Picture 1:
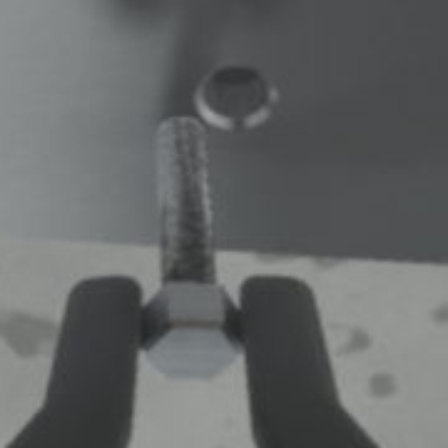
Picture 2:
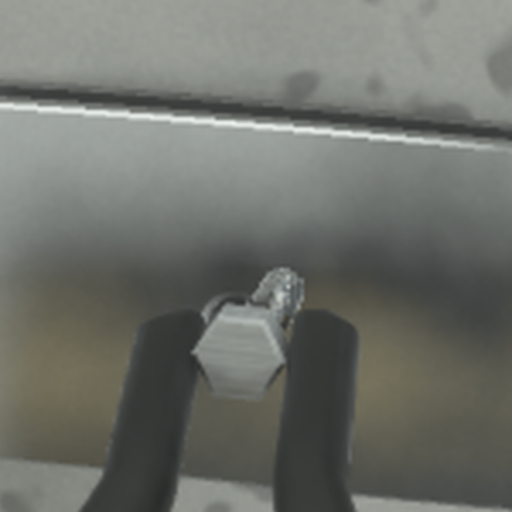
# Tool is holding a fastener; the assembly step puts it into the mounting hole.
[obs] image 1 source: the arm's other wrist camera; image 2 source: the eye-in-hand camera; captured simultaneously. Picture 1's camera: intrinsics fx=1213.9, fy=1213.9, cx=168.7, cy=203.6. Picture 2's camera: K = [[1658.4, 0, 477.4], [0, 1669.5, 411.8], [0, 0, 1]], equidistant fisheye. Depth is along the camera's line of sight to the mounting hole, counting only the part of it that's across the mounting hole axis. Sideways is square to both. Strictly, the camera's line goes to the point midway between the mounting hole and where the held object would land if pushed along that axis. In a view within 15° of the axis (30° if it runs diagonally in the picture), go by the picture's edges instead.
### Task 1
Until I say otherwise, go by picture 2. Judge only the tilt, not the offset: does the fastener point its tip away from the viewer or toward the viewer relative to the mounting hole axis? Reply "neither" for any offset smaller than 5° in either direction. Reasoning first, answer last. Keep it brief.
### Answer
Tip at [282, 290]
20 mm back along its center line: [243, 350]
If it were straight, that would be at [252, 349]
The difference has a component of 6.1 px away from the viewer
At about 12.84 px/mm, that's 6.1 / 12.84 = 0.5 mm
Its back end leans asin(0.5 / 20) = 1° that way, so its tip points toward the viewer
=> neither

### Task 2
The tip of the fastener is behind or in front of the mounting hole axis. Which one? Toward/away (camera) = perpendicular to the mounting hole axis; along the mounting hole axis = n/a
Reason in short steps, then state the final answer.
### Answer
Picture 2: tip at [282, 290], mounting hole at [235, 327]
Picture 1: tip at [181, 134], mounting hole at [236, 98]
Let g be the gap along the axis, d the offset away from picture 2's camera, and s the offset to the right in picture 2
s ≈ 2.0 mm
In picture 2 it looks -4.8 mm out along the axis: 0.28 g + 0.96 d - 0.02 s = -4.8
In picture 1 it looks 2.6 mm out along the axis: 0.64 g - 0.64 d - 0.42 s = 2.6
Solving: g = 0.3 mm, d = -5.1 mm
=> In front
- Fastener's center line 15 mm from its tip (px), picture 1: [188, 273]
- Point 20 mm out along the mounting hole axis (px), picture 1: [245, 291]
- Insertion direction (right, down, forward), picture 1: [0.01, -0.71, 0.71]
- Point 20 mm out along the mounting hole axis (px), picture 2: [198, 391]
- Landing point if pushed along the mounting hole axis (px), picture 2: [283, 289]
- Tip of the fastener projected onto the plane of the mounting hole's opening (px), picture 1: [181, 131]
